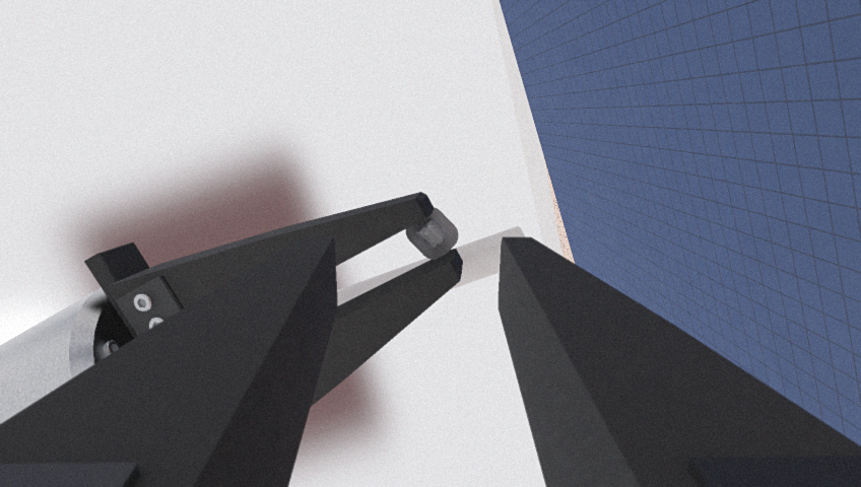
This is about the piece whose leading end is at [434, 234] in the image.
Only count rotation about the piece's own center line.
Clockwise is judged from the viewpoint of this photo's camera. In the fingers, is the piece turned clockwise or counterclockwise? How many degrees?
counterclockwise, 16°
